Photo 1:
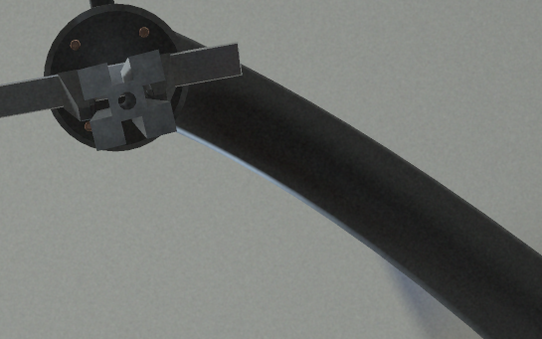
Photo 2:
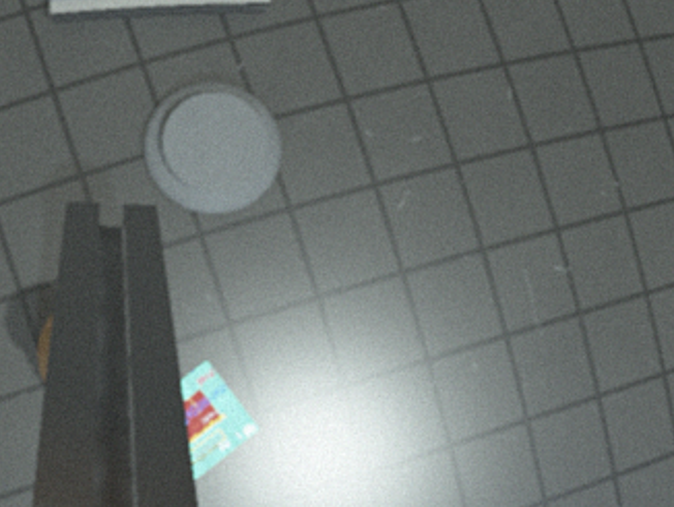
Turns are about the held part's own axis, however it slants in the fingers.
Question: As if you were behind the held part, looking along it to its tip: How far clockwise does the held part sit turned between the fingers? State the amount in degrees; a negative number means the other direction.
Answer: 4
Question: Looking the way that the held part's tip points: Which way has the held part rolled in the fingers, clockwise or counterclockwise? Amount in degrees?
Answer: Clockwise, 4 deg
